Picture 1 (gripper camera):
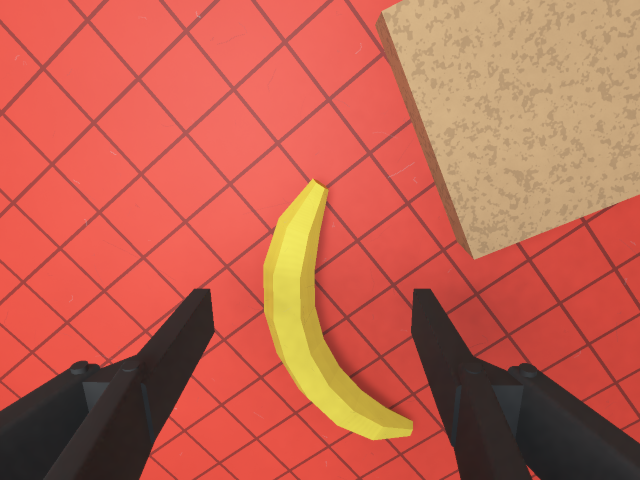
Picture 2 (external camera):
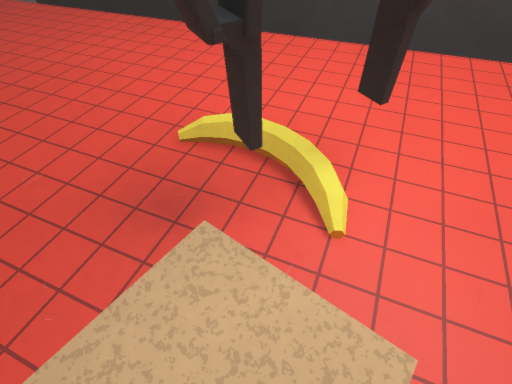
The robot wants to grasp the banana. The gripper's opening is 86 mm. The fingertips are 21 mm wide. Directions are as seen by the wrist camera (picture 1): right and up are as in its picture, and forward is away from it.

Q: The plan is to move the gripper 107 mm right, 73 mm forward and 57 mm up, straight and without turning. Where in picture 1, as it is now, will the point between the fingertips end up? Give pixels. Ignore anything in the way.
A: (489, 197)

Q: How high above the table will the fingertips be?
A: -16 mm

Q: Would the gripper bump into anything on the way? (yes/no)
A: yes

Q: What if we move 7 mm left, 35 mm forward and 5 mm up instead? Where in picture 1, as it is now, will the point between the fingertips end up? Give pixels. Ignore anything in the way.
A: (299, 290)

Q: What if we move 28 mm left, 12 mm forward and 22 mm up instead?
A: (251, 258)

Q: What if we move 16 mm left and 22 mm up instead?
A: (275, 259)

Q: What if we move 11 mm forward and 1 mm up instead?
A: (312, 304)

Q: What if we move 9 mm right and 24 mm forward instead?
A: (331, 302)

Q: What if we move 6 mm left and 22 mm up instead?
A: (298, 260)

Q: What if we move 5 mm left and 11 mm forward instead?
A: (301, 306)
